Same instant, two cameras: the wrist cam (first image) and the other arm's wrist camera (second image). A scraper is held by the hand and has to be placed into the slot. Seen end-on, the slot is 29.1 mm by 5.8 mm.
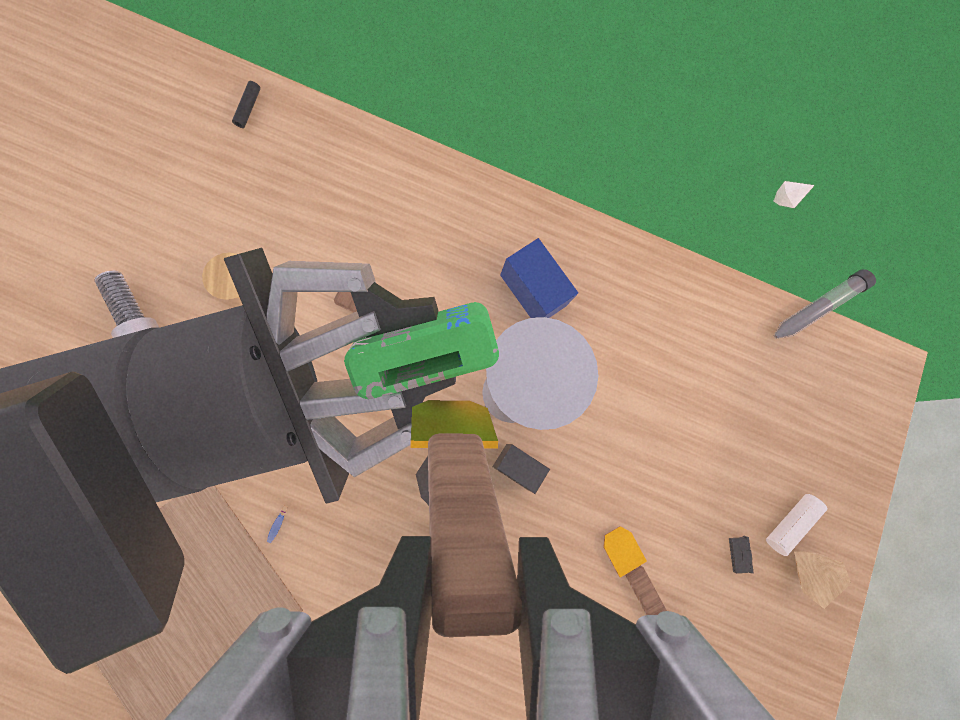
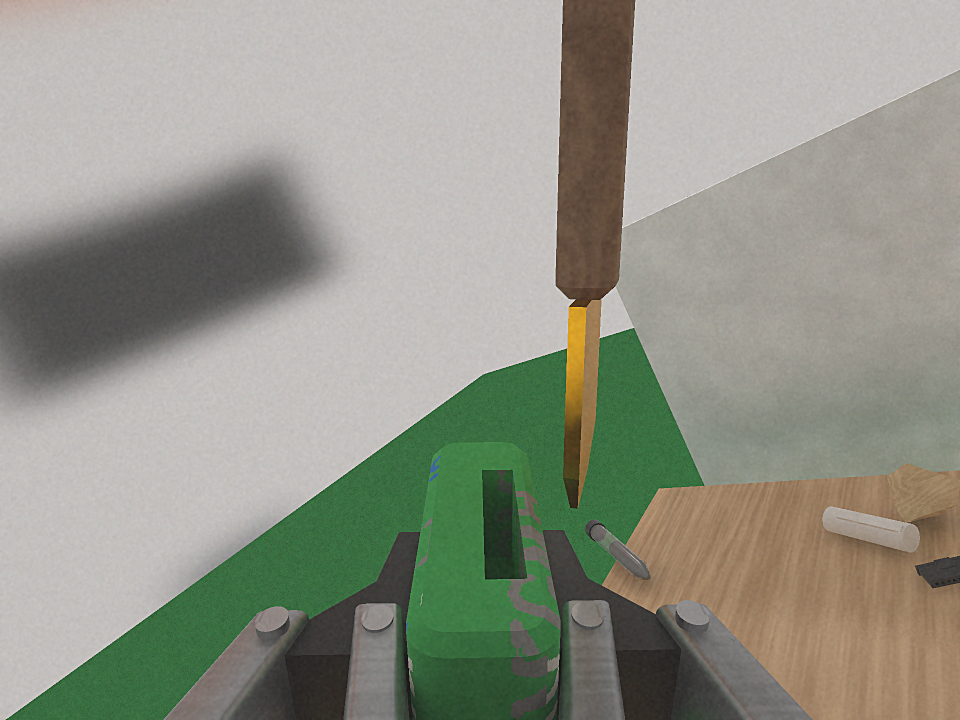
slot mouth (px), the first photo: (420, 369)
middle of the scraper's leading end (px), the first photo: (448, 401)
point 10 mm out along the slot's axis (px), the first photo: (418, 378)
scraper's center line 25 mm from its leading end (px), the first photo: (453, 432)
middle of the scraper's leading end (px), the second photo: (579, 486)
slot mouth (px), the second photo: (501, 515)
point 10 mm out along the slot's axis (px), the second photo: (500, 461)
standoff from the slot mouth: 1.3 mm
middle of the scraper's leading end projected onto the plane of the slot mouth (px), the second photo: (579, 492)
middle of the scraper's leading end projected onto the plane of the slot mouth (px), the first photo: (449, 400)
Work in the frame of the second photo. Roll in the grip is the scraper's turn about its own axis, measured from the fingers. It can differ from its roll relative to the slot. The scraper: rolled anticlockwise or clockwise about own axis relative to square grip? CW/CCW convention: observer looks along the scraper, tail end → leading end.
clockwise
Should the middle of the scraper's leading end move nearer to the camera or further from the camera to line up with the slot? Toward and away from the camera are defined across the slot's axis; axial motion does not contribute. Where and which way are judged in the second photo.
nearer
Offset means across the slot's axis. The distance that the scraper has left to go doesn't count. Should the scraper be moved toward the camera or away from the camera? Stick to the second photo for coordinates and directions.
toward the camera
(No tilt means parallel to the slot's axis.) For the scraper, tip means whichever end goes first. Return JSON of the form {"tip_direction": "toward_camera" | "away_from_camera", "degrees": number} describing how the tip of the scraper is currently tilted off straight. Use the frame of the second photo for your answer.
{"tip_direction": "toward_camera", "degrees": 3}
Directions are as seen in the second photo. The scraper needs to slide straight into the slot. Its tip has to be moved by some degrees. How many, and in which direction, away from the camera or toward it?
3 degrees, away from the camera.
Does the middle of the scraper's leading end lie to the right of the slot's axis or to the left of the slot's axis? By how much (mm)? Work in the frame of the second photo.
13.1 mm right
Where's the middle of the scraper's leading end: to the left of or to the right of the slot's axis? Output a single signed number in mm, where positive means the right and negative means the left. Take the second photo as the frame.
+13.1
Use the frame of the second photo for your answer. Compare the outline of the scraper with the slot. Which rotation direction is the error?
Clockwise
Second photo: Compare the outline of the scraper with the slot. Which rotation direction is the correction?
Counterclockwise
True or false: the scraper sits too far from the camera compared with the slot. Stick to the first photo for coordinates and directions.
True
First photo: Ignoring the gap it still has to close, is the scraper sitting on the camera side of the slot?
No
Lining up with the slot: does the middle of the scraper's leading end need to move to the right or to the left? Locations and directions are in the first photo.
left
